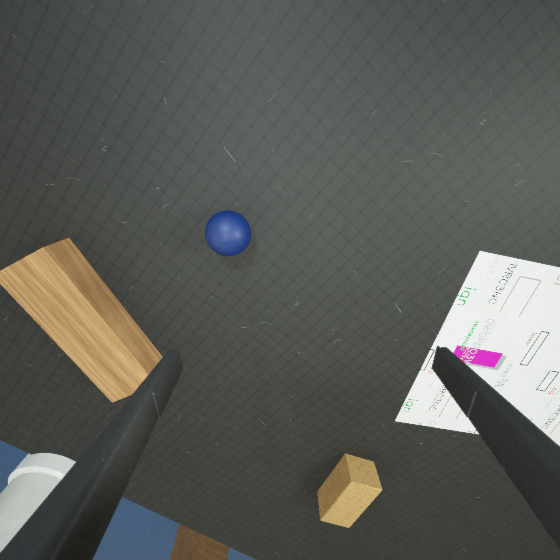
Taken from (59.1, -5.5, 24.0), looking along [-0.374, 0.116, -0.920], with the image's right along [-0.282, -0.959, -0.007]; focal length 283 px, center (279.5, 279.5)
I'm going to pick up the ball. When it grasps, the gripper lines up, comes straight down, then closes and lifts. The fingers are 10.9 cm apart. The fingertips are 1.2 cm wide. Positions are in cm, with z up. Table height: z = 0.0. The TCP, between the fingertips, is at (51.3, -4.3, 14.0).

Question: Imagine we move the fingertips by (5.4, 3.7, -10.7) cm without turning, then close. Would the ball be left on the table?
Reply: Yes.

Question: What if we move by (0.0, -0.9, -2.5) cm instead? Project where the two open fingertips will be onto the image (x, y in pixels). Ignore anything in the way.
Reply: (213, 322) and (427, 321)

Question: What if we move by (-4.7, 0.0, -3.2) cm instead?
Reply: (231, 385) and (413, 384)

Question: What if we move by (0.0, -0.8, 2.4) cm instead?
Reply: (179, 396) and (489, 394)
